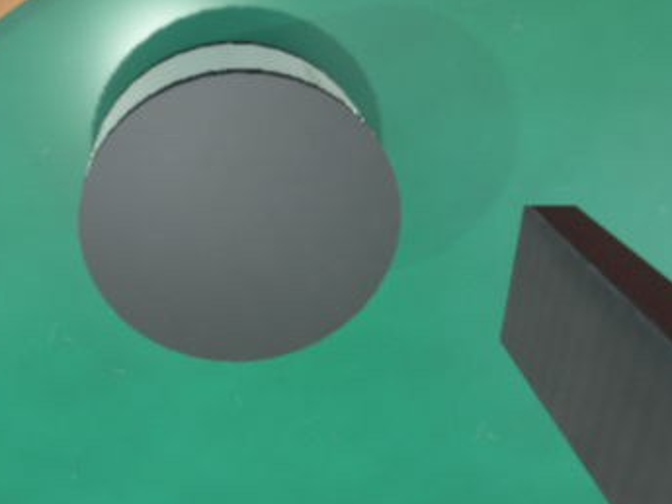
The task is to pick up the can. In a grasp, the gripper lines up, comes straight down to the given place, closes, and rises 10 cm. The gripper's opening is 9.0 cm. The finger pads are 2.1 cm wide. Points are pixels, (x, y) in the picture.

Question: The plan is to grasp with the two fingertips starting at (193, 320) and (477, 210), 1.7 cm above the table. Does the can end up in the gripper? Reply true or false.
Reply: false
